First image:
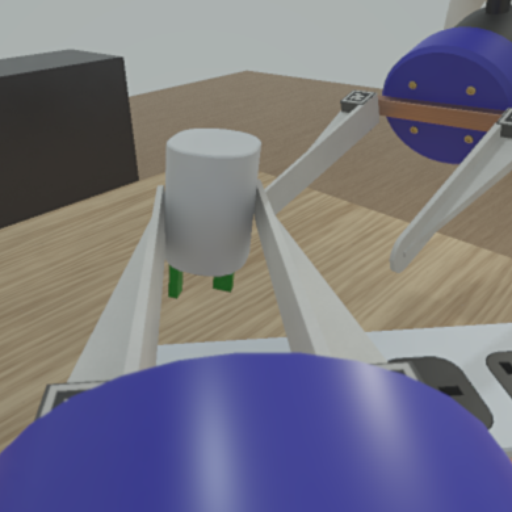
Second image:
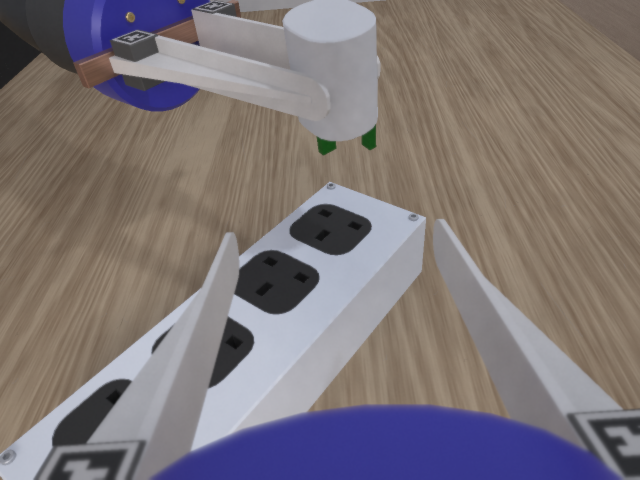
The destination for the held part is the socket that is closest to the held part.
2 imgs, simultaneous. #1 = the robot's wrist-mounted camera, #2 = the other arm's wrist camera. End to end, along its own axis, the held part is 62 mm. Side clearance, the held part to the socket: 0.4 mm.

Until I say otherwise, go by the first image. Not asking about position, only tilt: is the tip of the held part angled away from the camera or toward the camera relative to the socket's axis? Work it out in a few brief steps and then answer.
If it were straight, the held part would be seen about 54° from end-on
It's seen about 57° from end-on
Its back end leans 57 - 54 = 3° away from the camera, so its tip points toward the camera
Answer: Toward

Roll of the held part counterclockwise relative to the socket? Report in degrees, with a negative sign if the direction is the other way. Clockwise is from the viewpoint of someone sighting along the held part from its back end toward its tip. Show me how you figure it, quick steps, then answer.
Across its tip, its midline runs from [179, 279] to [232, 290]
Matched to the socket, that would run from [177, 284] to [232, 286]
So it's rolled about 18° clockwise
Answer: -18

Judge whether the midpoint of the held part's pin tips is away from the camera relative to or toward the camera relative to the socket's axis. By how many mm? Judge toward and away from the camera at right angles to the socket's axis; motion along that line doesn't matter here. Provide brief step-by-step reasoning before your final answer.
The first image: tip at [205, 285], socket at [213, 405]
The second image: tip at [339, 144], socket at [330, 227]
Let g be the gap along the axis, d the offset away from the first image's camera, and s the offset to the right in the first image
s ≈ 0.1 mm
In the first image it looks 46.1 mm out along the axis: 0.65 g + 0.76 d = 46.1
In the second image it looks 40.6 mm out along the axis: 0.77 g - 0.41 d - 0.5 s = 40.6
Solving: g = 58.5 mm, d = 10.7 mm
Answer: Away, 10.7 mm

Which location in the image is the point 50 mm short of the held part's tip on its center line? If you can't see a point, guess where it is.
[212, 172]

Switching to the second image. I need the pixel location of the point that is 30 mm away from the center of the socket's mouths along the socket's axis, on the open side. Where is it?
[326, 185]

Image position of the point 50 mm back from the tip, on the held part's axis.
[331, 47]

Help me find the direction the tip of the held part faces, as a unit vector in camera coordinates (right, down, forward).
[0.09, 0.66, 0.75]

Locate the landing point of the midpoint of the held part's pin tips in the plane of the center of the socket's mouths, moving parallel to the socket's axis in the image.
[345, 234]

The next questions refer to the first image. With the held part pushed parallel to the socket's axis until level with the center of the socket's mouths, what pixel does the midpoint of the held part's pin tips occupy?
[212, 387]
